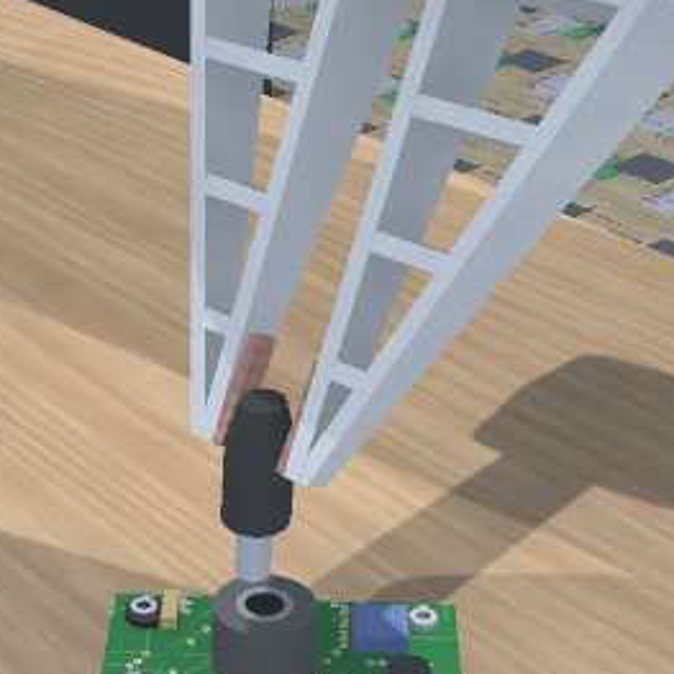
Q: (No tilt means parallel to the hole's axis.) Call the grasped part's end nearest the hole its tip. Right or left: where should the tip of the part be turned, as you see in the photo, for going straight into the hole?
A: right
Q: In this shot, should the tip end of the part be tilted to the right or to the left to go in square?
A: It should be tilted to the right.
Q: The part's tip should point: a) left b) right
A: b
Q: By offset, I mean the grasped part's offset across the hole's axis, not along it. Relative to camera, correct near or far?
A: Far
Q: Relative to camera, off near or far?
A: Near
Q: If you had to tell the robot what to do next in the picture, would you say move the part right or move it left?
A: I'd say move it right.
